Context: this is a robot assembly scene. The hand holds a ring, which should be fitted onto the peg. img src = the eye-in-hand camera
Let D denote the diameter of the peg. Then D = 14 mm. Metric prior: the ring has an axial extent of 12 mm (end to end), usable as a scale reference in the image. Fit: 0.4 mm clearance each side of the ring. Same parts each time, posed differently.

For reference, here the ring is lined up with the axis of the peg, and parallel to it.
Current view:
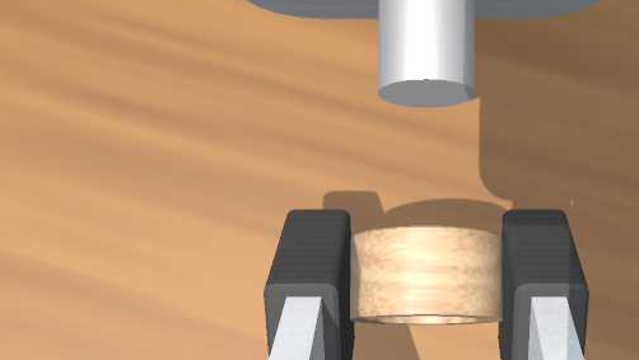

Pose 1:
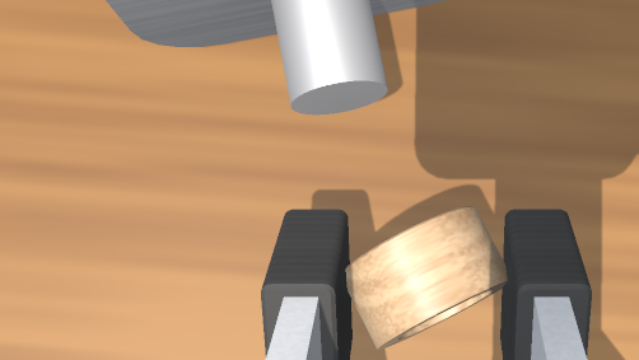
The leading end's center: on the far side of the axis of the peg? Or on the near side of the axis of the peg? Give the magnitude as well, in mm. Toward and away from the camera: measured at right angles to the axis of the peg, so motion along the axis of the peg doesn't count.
1 mm to the far side
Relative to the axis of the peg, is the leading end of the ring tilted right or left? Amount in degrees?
16 degrees left
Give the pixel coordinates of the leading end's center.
(407, 241)
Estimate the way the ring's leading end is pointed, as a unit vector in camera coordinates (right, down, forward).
[-0.45, -0.88, 0.14]
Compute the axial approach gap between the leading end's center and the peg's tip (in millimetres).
22

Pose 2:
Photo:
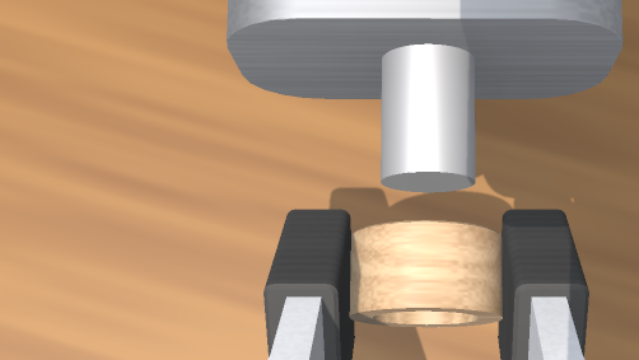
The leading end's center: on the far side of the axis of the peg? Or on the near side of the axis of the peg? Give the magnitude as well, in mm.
5 mm to the near side
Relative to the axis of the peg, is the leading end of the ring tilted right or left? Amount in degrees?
0 degrees
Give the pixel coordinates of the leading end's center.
(426, 236)
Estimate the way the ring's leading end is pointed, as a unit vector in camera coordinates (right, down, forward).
[0.01, -0.98, 0.21]
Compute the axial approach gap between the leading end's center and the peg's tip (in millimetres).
9

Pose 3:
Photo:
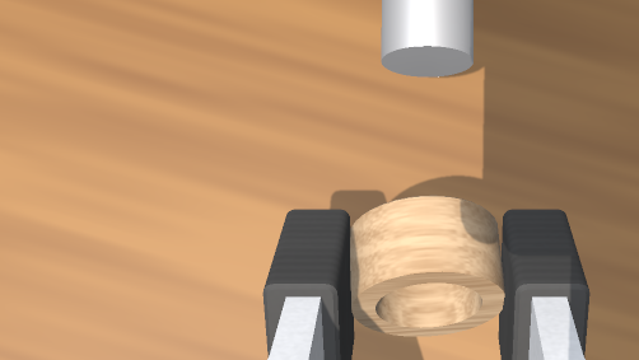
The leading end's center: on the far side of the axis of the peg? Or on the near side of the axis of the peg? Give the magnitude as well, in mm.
4 mm to the near side
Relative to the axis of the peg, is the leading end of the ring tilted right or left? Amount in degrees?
4 degrees left
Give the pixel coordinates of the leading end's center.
(423, 232)
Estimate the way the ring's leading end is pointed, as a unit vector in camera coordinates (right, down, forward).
[-0.07, -0.88, 0.48]
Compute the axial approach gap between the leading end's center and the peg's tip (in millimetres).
27

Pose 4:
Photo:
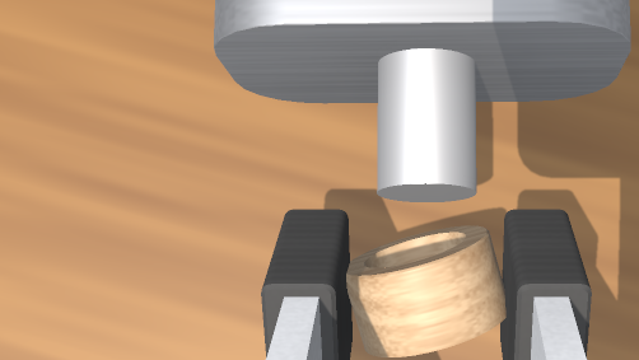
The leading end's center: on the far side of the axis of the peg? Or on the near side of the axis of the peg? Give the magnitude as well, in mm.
0 mm
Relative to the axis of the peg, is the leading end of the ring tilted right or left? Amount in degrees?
15 degrees left
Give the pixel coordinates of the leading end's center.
(414, 249)
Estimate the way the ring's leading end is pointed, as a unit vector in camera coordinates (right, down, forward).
[-0.26, -0.94, -0.19]
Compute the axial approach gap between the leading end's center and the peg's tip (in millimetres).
8

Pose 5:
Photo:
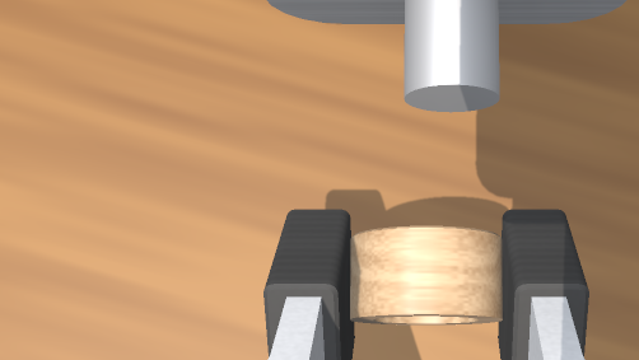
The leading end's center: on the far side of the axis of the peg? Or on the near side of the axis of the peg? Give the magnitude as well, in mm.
3 mm to the near side
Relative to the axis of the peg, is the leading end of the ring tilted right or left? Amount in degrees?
0 degrees
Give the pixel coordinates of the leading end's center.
(426, 237)
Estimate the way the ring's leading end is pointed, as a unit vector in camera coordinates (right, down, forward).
[0.00, -0.99, 0.15]
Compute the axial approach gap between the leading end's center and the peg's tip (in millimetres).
21

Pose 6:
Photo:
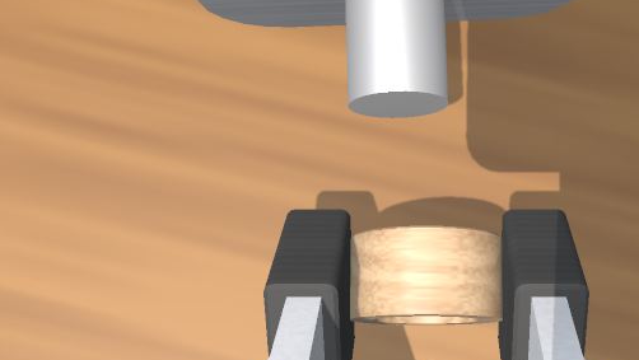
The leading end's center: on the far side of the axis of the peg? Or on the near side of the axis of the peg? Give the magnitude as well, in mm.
4 mm to the far side
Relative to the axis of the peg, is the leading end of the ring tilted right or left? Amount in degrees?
2 degrees right
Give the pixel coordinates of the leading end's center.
(426, 237)
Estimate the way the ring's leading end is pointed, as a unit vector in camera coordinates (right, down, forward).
[0.00, -0.99, 0.15]
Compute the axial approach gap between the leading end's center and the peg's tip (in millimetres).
18

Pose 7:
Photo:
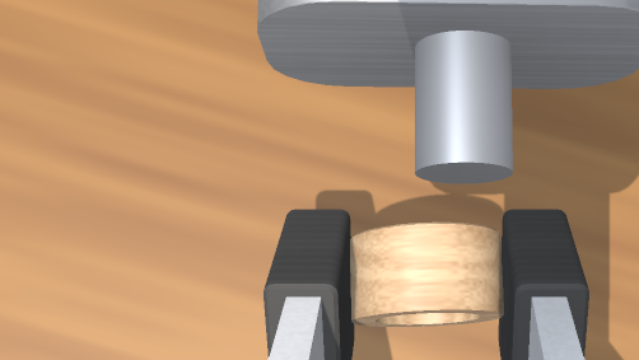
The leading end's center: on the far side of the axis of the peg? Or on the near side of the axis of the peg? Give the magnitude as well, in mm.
1 mm to the near side
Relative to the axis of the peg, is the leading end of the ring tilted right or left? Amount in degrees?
2 degrees left
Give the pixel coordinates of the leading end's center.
(424, 237)
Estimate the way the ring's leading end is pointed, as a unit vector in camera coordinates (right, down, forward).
[-0.04, -0.98, 0.19]
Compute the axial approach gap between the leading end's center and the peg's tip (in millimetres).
9
